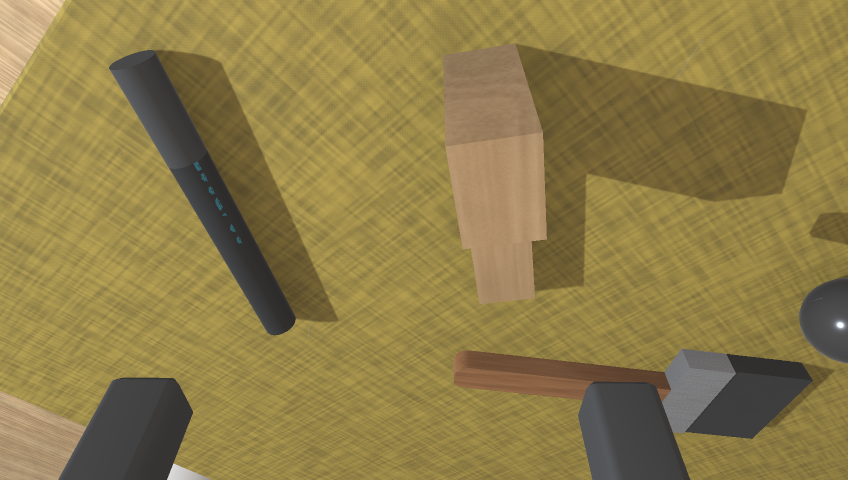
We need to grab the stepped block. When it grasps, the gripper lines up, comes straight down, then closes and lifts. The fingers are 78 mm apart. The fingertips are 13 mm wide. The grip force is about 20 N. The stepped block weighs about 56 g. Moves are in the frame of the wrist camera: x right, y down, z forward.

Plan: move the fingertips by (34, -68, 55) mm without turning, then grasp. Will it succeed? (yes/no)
yes

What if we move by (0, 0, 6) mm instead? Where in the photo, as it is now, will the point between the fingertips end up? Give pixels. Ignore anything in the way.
(385, 386)

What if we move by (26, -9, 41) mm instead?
(490, 319)

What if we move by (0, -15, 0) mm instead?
(383, 316)

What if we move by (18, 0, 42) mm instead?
(461, 351)

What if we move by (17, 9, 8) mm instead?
(466, 426)

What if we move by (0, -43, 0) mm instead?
(383, 177)

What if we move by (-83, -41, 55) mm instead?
(122, 205)

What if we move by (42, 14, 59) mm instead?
(533, 383)
